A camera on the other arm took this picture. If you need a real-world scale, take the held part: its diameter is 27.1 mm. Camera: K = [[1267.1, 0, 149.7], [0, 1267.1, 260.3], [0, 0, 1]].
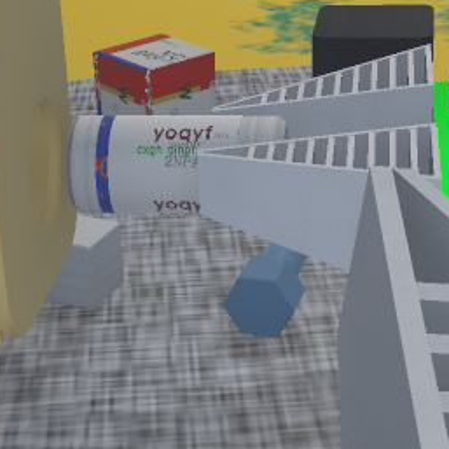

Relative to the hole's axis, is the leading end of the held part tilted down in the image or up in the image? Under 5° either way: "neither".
neither

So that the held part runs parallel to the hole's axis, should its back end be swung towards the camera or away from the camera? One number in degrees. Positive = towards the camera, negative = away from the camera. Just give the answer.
0

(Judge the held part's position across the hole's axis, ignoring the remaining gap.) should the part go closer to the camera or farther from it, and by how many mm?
closer to the camera, 10 mm

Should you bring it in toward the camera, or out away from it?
In toward the camera

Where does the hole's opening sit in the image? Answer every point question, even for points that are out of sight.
(45, 163)

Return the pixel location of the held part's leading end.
(75, 163)

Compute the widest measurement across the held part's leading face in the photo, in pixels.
83

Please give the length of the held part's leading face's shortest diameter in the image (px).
20

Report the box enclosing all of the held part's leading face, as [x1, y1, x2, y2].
[65, 122, 84, 205]

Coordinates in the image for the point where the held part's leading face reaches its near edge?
(65, 163)

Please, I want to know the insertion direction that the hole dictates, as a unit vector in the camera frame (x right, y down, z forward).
[-0.98, -0.02, 0.18]

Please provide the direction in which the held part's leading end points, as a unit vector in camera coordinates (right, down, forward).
[-0.98, -0.03, 0.18]

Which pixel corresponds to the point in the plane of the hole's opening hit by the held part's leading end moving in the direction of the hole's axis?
(55, 163)
